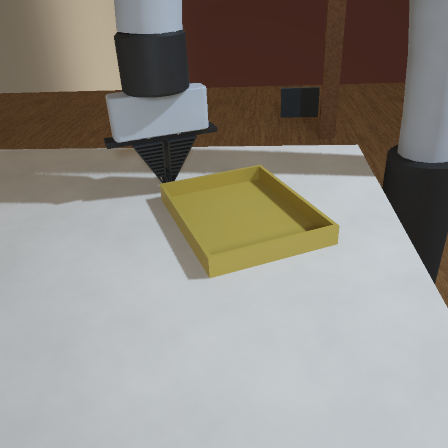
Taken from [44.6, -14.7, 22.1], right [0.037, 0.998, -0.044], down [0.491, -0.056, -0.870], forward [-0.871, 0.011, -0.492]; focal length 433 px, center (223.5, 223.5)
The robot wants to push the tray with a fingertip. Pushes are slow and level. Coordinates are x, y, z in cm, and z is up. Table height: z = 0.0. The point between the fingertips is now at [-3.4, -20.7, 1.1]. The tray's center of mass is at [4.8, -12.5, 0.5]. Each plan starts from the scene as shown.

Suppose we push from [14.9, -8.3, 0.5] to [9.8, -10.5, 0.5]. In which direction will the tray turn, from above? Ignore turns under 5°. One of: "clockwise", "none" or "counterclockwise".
none

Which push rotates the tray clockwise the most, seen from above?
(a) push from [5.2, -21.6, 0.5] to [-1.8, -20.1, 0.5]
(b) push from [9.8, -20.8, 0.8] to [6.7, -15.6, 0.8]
(a)

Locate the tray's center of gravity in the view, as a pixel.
[239, 215]

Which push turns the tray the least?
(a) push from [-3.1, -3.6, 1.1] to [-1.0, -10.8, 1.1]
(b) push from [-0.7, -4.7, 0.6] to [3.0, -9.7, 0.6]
(b)

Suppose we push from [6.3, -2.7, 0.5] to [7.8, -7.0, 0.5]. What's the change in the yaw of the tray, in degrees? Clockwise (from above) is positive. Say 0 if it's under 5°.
13

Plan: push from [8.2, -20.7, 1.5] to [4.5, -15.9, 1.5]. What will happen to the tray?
It slides, and turns clockwise by about 10° (seen from above).
